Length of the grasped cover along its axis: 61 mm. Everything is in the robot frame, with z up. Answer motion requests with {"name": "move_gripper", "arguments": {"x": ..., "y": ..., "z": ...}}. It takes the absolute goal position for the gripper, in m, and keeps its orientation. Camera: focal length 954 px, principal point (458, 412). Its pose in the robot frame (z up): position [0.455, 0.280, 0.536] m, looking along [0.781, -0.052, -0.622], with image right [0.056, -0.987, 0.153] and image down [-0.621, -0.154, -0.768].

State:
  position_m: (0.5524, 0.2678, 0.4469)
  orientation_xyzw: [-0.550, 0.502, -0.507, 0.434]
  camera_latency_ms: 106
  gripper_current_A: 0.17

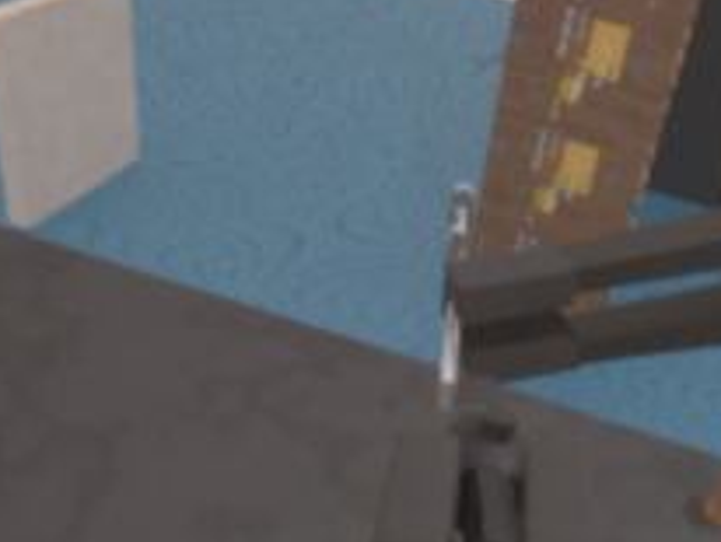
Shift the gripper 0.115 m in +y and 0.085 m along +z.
{"name": "move_gripper", "arguments": {"x": 0.5524, "y": 0.3828, "z": 0.5319}}

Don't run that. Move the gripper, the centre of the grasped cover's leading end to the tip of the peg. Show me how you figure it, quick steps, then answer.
Now at (0.5524, 0.2678, 0.4469)
Move by (0.0017, 0.0043, -0.0009)
x: 0.5524 + 0.0017 = 0.5541
y: 0.2678 + 0.0043 = 0.2721
z: 0.4469 - 0.0009 = 0.4460
Answer: {"name": "move_gripper", "arguments": {"x": 0.5541, "y": 0.2721, "z": 0.4460}}
